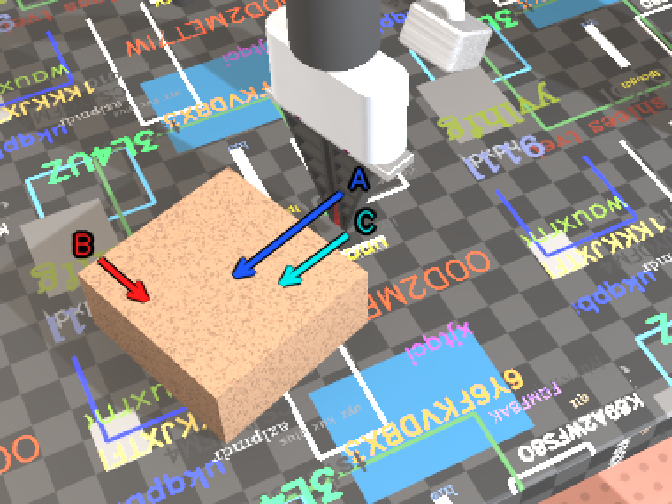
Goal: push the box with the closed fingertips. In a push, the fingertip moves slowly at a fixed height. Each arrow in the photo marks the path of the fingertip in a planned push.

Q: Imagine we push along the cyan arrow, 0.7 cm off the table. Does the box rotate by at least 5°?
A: No

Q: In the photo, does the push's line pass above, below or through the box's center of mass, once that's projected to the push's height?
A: Through it

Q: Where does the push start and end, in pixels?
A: From [346, 236] to [283, 282]
